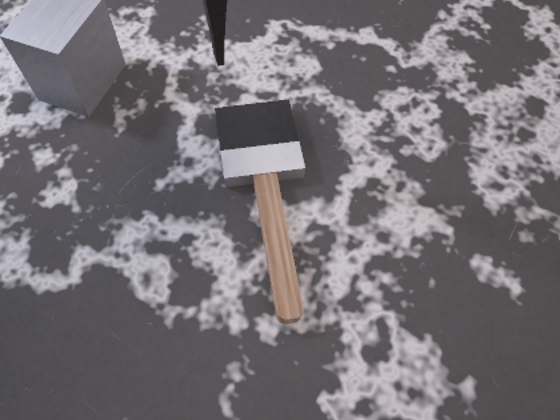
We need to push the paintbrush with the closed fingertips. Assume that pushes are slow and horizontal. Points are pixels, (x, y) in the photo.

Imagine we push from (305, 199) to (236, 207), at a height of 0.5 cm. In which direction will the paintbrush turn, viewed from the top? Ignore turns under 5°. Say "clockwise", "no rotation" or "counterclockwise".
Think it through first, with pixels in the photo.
In the photo, it goes mostly left.
The center of mass is at (264, 175).
The push's line passes below the center of mass.
Pushing left, below the center of mass, turns it clockwise.
Answer: clockwise
